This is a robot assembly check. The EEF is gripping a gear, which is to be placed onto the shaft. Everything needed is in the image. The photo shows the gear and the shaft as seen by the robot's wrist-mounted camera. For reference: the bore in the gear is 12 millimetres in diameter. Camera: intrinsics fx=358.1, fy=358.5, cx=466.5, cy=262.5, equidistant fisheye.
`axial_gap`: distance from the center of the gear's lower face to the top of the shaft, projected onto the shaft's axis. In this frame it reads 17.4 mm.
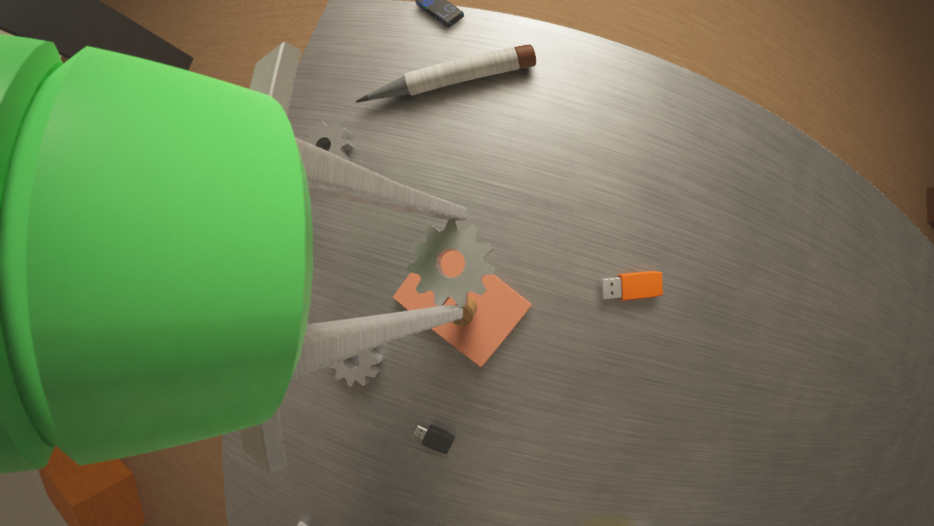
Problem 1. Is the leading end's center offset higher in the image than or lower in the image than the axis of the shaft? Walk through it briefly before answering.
Leading end at [453, 264], shaft at [461, 315]
Gap along the axis ≈ 17.4 mm
Pushed straight on, it lands at [458, 263]
Its miss has a component of 51.7 px up in the image
Scale that way ≈ 2.04 px/mm
Offset = 51.7 / 2.04 = 25.3 mm
Answer: higher
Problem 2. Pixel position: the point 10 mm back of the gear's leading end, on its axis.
[450, 263]
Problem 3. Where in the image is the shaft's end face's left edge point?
[452, 315]
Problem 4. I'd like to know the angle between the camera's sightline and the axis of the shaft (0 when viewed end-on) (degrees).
11 deg
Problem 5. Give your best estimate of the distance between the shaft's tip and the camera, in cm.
17.7 cm
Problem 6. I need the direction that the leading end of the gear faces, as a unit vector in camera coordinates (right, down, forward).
[0.10, 0.03, 0.99]
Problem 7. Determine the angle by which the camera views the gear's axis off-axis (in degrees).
8 deg
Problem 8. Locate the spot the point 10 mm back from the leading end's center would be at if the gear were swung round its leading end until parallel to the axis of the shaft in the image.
[450, 264]
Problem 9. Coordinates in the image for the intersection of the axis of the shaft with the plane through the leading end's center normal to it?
[456, 321]
